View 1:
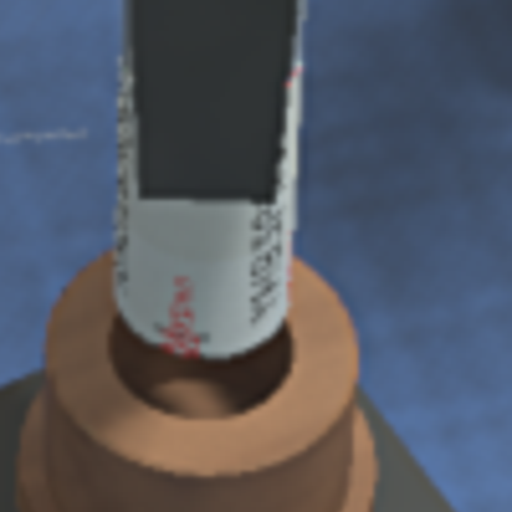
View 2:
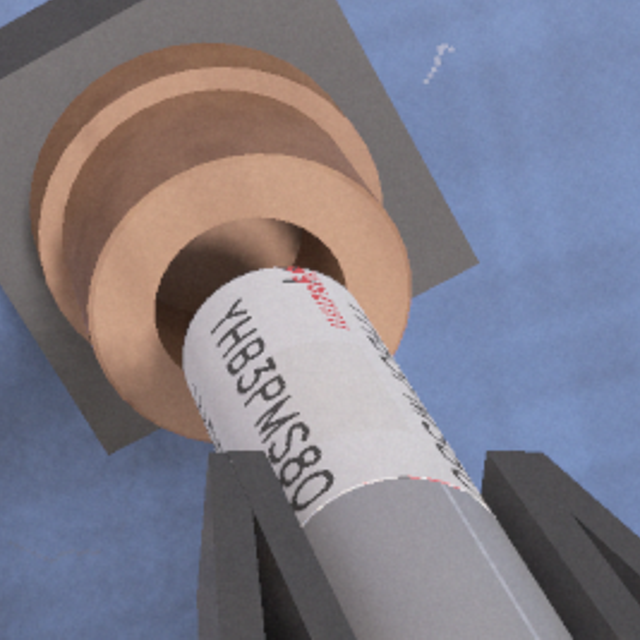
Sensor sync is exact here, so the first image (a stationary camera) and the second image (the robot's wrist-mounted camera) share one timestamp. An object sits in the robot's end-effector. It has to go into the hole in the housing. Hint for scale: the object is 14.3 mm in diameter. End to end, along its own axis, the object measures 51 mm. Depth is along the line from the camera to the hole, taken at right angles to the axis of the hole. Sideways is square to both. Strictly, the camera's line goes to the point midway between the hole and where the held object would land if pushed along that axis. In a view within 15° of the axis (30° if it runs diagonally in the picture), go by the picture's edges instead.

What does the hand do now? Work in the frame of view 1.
It's lined up and straight, so push it straight in.
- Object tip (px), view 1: (202, 291)
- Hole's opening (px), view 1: (201, 347)
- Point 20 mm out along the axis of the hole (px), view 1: (206, 184)
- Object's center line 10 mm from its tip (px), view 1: (205, 210)
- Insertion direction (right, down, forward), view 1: [0.04, 0.79, 0.62]
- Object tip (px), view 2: (275, 349)
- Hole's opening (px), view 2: (250, 305)
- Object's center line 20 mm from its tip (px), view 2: (351, 494)
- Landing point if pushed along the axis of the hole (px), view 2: (252, 306)
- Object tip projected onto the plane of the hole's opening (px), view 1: (200, 348)
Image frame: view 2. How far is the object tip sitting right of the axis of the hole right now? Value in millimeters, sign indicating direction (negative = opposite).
0.1
